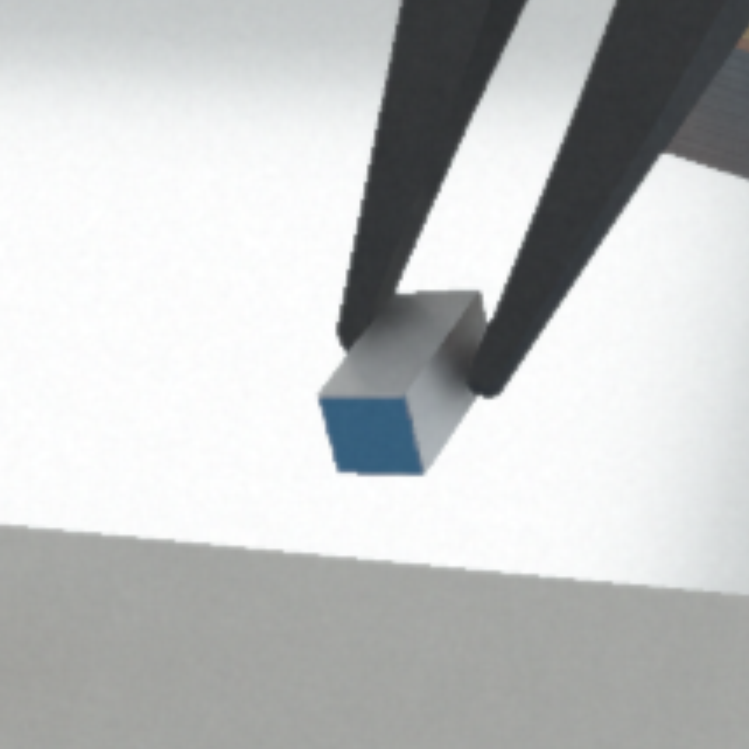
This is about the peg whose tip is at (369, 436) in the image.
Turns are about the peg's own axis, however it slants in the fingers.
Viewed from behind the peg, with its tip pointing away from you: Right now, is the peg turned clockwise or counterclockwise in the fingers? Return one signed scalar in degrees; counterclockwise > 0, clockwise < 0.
-22
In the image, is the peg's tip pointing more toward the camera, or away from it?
Toward
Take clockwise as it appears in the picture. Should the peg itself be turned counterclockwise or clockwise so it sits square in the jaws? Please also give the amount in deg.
22° clockwise
